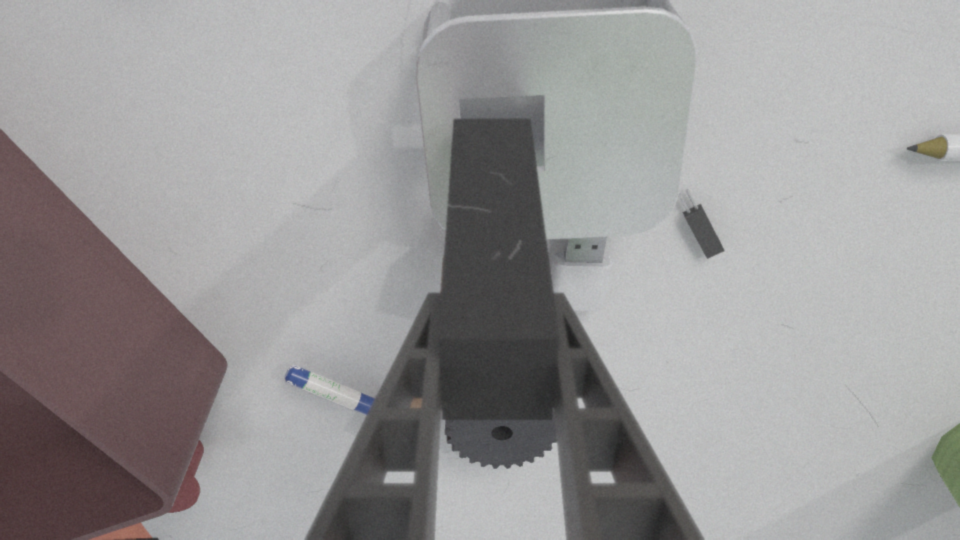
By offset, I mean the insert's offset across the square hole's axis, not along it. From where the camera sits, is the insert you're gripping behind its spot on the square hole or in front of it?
Behind
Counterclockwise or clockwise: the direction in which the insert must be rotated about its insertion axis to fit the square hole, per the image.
counterclockwise
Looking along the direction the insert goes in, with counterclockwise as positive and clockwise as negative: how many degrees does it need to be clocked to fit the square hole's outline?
3°
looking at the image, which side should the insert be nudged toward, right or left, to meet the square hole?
right
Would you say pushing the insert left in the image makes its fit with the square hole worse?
Yes
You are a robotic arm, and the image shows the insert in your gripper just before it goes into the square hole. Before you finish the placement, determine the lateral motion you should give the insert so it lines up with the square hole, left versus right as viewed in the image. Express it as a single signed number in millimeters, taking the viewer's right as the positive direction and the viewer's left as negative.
+3 mm
